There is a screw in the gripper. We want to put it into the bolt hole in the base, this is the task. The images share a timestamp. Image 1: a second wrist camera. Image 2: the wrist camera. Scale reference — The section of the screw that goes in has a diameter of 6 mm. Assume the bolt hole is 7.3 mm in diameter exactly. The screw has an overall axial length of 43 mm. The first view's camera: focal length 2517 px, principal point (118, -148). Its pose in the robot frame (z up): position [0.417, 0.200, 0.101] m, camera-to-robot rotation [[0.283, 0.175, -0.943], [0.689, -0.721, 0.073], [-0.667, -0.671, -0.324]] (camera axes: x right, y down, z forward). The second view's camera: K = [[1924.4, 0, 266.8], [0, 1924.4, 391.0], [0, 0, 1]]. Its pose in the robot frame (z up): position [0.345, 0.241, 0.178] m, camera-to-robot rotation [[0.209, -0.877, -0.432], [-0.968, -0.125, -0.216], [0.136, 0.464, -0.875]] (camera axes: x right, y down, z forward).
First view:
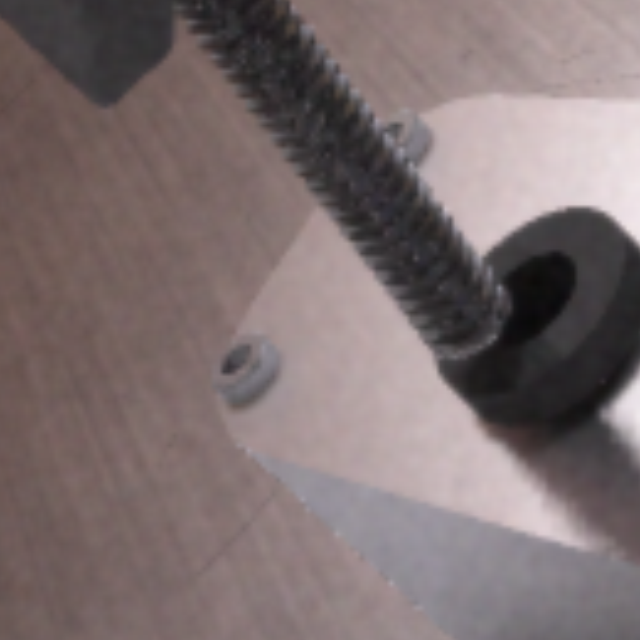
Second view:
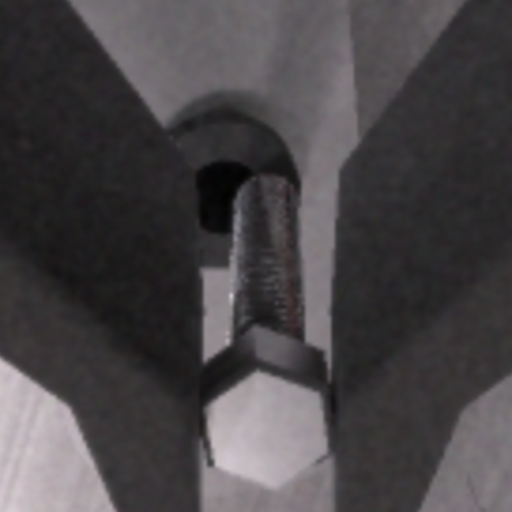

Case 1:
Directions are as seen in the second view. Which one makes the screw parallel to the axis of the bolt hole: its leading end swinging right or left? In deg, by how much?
Left, 7 deg
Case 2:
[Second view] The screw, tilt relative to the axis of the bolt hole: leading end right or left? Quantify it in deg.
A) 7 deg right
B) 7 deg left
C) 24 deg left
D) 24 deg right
A
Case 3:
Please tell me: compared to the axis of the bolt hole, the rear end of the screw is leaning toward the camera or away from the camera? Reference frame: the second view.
Toward
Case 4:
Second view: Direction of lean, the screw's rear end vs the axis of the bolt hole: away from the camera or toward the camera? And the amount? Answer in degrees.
Toward, 3 deg
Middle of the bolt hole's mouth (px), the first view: (528, 299)
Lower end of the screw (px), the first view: (472, 327)
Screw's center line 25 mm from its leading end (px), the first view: (241, 18)
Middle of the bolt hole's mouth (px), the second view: (223, 197)
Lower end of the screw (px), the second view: (267, 203)
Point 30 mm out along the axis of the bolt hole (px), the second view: (268, 343)
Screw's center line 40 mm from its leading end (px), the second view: (267, 408)
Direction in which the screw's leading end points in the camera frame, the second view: [0.00, -0.45, 0.89]
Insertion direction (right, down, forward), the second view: [-0.14, -0.46, 0.88]
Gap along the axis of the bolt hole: 2 mm
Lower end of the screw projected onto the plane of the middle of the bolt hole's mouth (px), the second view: (264, 195)
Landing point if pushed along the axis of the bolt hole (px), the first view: (493, 347)
